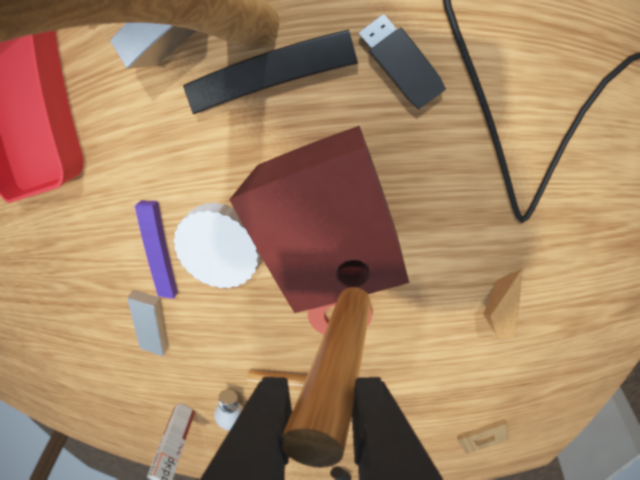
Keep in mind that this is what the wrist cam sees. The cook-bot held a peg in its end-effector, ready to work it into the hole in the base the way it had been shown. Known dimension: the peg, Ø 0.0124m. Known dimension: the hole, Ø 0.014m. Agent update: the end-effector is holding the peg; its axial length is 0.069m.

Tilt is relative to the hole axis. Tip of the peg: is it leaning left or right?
Right.
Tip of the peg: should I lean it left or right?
Left.
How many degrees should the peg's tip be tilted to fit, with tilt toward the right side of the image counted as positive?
-7°
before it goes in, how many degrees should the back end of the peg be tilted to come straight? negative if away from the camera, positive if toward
-16°
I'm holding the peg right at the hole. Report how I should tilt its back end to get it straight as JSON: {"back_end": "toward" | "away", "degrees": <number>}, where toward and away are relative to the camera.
{"back_end": "away", "degrees": 16}
